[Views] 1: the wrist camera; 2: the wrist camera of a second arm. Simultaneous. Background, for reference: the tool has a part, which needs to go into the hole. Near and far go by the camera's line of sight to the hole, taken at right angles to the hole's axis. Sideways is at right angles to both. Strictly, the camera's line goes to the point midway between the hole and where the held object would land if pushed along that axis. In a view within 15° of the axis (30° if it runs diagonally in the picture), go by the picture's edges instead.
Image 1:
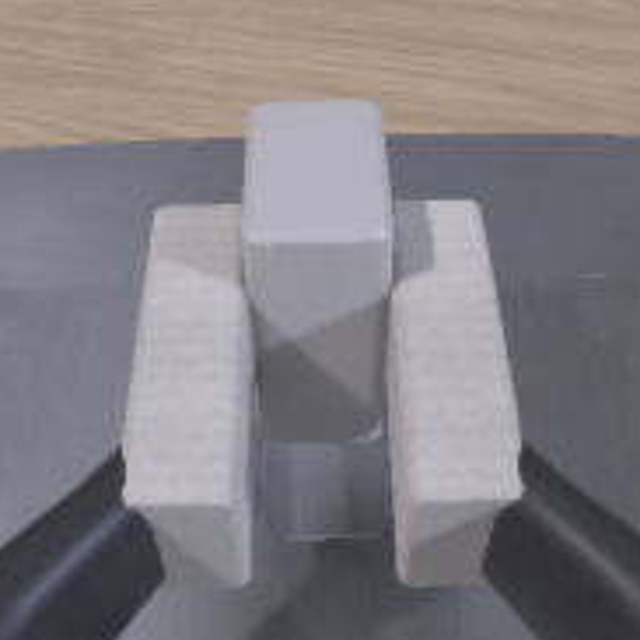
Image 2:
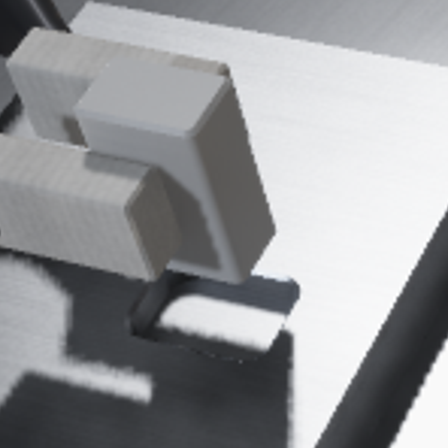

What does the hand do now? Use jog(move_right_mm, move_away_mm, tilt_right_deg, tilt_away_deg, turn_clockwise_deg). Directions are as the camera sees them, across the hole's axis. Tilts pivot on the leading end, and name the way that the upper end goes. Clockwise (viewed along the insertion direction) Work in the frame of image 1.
jog(1.3, -1.3, 0, 0, 0)
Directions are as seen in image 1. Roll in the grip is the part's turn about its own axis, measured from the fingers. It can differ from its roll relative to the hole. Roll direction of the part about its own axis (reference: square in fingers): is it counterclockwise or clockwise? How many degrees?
0 degrees
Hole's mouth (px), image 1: [333, 446]
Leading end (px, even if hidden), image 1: [320, 373]
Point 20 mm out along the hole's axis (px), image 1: [333, 322]
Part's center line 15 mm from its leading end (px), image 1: [318, 267]
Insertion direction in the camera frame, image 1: [0.05, 0.65, 0.76]
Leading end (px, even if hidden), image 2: [205, 246]
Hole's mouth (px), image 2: [212, 306]
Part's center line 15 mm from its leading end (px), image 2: [176, 164]
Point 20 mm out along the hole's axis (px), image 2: [175, 202]
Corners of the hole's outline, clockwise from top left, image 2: [170, 252], [304, 282], [256, 362], [120, 329]
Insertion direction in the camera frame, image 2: [0.08, 0.58, 0.81]
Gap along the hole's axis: 10.9 mm
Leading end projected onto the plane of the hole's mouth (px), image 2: [224, 301]
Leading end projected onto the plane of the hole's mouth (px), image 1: [321, 436]
